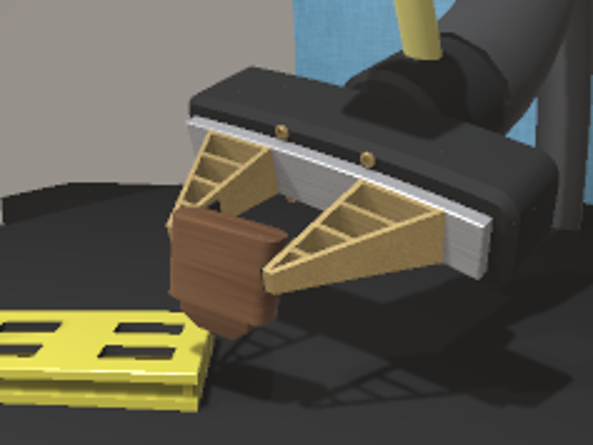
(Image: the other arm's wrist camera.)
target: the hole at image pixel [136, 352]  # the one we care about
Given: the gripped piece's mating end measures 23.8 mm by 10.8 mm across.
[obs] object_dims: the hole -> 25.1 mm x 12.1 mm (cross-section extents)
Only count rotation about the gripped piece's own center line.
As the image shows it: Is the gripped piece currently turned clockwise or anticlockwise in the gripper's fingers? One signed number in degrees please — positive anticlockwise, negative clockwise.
+15
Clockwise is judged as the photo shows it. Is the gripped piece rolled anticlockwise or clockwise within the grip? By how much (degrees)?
anticlockwise, 15°
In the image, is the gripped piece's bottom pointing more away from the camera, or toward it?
away
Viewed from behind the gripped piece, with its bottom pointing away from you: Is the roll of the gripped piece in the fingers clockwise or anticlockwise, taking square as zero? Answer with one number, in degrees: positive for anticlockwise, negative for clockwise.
+15
